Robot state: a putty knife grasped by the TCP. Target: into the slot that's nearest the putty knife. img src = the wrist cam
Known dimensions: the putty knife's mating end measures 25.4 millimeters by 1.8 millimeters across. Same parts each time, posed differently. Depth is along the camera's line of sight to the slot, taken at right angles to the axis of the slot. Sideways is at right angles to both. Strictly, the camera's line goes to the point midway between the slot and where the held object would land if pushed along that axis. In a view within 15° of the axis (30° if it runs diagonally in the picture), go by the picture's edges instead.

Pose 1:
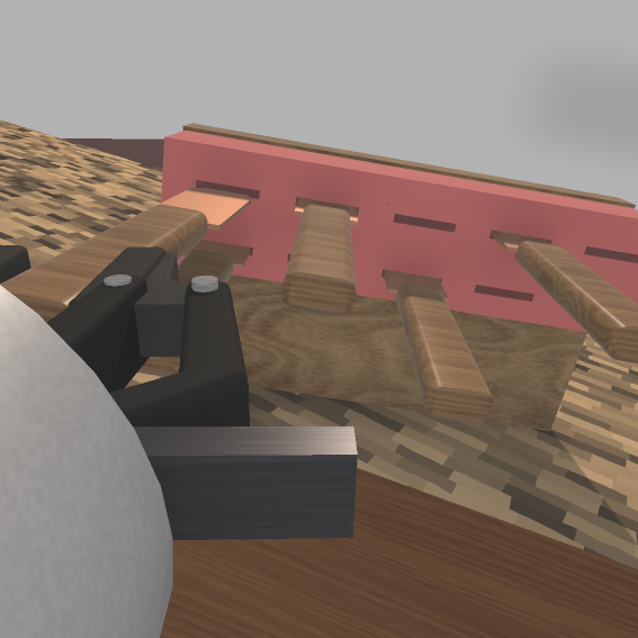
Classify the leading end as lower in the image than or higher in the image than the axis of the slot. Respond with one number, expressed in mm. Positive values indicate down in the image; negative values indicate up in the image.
0.3
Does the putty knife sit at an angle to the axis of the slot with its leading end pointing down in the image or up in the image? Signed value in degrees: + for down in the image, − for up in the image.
1
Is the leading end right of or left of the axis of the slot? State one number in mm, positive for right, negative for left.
0.0
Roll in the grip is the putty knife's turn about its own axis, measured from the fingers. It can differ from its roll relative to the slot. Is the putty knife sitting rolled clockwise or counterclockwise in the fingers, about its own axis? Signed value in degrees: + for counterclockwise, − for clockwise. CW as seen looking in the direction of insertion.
-8
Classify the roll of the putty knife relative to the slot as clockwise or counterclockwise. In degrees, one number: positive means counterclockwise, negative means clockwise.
0
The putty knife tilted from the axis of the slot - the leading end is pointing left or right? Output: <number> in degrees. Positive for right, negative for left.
4
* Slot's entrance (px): (227, 189)
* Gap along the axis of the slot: 4.3 mm

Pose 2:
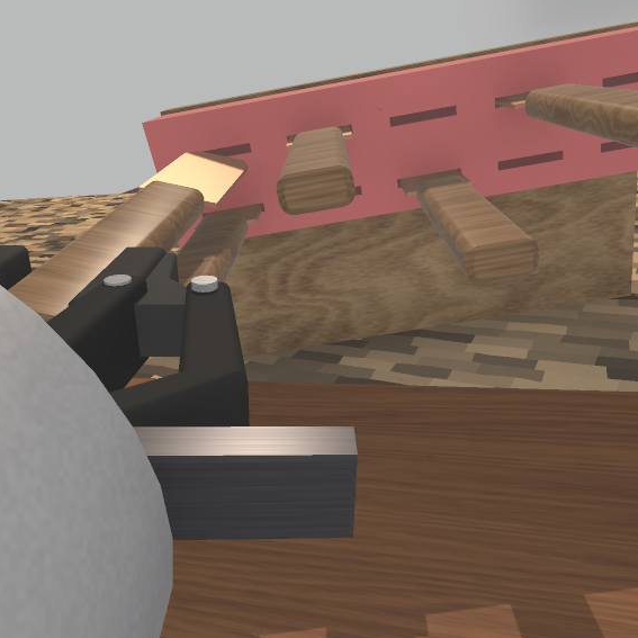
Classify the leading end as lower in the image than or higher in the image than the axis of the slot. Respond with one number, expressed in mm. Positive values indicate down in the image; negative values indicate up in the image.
0.4
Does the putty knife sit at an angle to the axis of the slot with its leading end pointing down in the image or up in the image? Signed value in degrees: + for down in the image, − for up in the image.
-4
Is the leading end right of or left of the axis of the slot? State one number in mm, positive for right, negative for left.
2.3
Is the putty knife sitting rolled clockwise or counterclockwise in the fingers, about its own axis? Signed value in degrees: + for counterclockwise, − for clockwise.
-9
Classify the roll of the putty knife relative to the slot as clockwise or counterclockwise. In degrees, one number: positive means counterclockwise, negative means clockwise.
-21
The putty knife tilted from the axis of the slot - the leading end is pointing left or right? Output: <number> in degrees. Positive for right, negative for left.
5
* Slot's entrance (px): (218, 153)
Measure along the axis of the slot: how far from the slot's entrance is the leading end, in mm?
Hard to tell from nearly end-on: probably 0 to 10 mm. A look from the side would settle it.

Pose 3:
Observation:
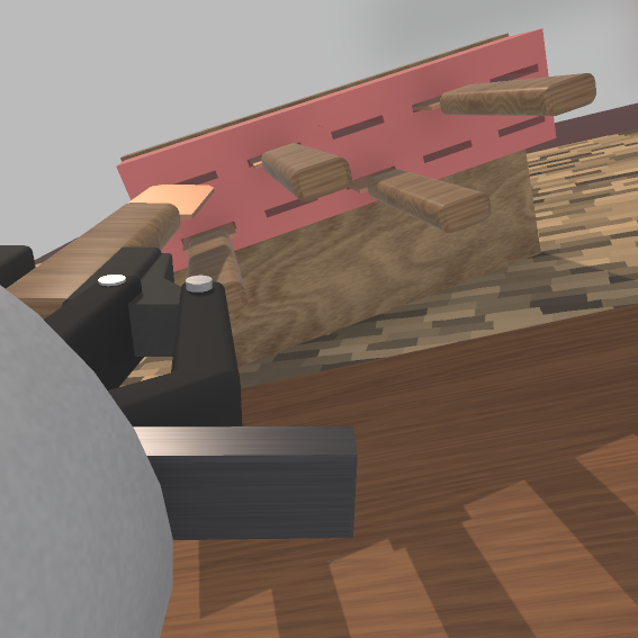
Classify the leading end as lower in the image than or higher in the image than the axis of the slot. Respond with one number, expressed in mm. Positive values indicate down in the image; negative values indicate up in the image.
-2.7
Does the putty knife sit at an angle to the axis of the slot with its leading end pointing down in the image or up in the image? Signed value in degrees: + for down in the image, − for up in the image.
-3
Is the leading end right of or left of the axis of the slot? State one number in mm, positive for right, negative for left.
-0.7
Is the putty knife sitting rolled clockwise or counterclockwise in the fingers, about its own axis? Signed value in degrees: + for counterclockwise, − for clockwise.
0
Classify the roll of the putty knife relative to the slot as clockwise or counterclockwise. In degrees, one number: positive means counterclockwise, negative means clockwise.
-18
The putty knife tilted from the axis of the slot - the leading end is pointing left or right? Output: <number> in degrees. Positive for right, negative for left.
11
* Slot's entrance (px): (189, 183)
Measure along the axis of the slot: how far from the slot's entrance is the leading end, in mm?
Hard to tell from nearly end-on: probably 7 to 35 mm. A look from the side would settle it.

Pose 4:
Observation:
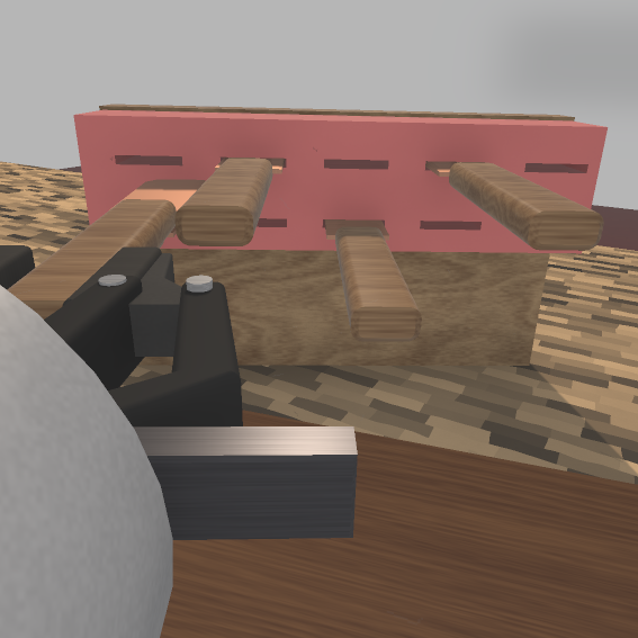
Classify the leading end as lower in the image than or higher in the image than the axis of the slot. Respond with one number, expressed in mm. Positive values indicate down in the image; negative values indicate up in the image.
8.1
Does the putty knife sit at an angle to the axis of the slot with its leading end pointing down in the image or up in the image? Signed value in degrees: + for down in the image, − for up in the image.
-1
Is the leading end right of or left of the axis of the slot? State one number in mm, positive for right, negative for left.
13.0
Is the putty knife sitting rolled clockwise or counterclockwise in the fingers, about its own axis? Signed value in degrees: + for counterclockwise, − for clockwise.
0
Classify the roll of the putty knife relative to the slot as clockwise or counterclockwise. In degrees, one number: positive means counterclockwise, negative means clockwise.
0
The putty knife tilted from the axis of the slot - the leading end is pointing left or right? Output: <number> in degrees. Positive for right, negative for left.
-1
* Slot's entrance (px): (148, 160)
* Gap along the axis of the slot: 1.7 mm

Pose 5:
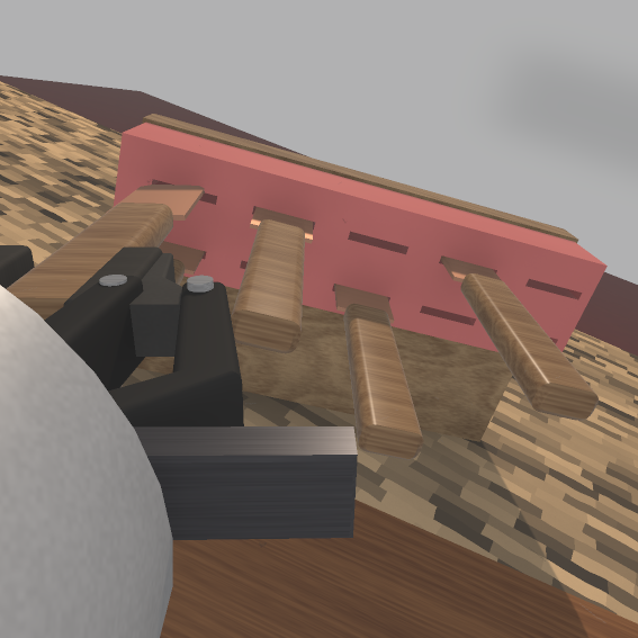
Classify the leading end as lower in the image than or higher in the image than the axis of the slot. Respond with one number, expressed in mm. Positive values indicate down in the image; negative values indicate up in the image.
-2.7
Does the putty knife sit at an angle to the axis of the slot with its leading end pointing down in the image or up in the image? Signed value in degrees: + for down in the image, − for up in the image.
2
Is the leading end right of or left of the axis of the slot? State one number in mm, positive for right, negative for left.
-3.0
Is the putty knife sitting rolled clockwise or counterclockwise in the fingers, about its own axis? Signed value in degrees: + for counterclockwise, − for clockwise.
-1
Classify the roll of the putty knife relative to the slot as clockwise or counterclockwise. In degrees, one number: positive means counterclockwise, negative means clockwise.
13
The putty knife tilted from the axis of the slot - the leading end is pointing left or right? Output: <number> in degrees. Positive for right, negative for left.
-3
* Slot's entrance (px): (184, 191)
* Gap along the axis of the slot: 0.6 mm

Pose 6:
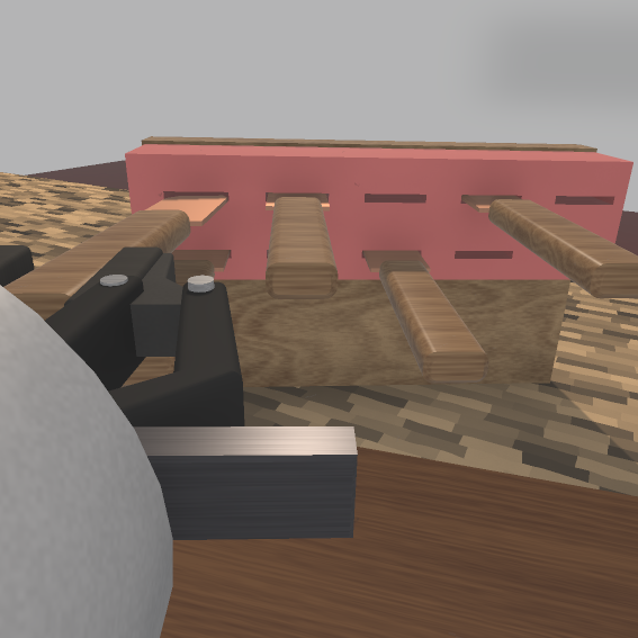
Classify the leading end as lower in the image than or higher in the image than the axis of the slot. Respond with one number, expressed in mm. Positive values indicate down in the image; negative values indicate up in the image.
-0.4
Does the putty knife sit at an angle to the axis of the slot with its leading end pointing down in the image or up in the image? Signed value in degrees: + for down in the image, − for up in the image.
2
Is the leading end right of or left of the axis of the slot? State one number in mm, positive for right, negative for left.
2.6
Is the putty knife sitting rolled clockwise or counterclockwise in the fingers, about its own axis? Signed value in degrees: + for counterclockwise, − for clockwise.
2
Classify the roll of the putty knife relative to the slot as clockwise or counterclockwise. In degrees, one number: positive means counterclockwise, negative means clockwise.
2
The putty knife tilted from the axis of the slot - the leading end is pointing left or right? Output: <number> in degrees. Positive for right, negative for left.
4
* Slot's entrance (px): (196, 196)
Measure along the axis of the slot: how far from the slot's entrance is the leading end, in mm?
Hard to tell from nearly end-on: probably 0 to 7 mm. A look from the side would settle it.

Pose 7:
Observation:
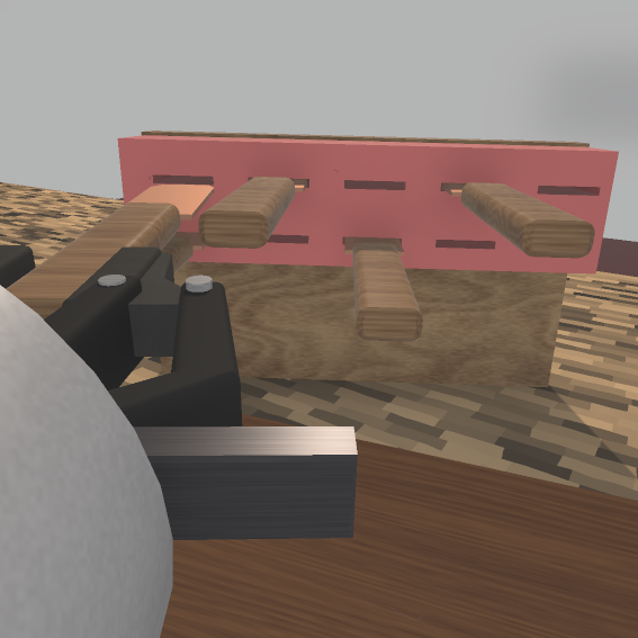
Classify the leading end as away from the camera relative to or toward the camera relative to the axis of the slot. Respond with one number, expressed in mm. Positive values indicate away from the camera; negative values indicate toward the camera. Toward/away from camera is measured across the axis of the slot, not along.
-5.8
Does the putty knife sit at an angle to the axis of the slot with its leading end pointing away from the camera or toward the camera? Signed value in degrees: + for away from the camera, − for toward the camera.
2
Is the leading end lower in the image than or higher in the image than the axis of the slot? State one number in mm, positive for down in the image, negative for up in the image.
2.8
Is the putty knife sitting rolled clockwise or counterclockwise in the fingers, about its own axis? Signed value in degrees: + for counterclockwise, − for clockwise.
0
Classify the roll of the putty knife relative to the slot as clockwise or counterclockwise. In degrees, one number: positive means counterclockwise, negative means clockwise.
0
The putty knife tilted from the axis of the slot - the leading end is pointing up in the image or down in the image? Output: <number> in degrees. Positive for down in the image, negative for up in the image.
-5
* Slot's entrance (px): (183, 179)
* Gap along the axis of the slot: 17.8 mm

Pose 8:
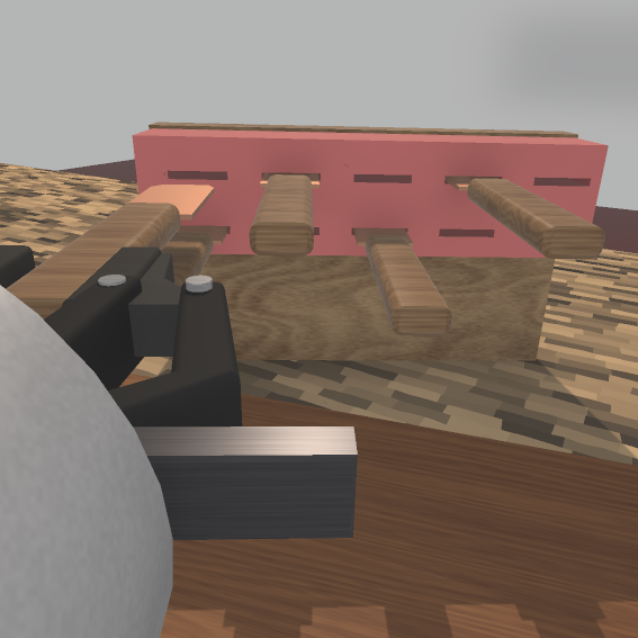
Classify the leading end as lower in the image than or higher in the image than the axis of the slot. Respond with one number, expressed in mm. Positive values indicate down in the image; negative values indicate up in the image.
0.0
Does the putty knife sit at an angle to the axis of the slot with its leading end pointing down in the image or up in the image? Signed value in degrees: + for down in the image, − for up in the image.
0
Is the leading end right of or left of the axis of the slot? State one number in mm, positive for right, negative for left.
0.0
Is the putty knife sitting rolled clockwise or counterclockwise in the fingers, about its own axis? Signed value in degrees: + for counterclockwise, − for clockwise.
0
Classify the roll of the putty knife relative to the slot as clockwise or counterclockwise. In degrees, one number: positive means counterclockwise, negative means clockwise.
0
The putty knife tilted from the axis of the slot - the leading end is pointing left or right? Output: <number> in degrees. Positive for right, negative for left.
0
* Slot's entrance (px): (197, 175)
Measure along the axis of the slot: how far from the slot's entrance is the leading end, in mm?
Hard to tell from nearly end-on: probably 2 to 30 mm. A look from the side would settle it.
